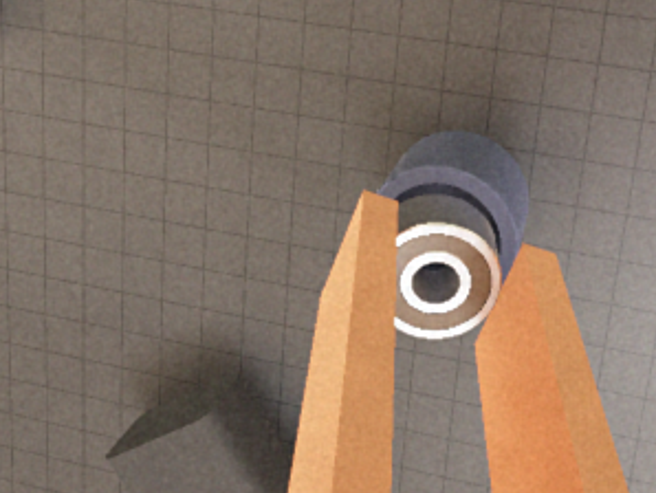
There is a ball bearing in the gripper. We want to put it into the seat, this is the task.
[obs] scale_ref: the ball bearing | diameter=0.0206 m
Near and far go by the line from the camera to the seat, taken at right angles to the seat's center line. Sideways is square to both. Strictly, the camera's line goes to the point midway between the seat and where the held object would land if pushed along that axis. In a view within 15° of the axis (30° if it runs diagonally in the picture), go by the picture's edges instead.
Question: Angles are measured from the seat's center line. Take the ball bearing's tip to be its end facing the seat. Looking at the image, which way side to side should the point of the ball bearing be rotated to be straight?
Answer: Right

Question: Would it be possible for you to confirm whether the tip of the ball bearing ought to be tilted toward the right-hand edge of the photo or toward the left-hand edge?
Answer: It ought to be tilted toward the right-hand edge.

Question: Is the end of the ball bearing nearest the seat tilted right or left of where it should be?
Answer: left
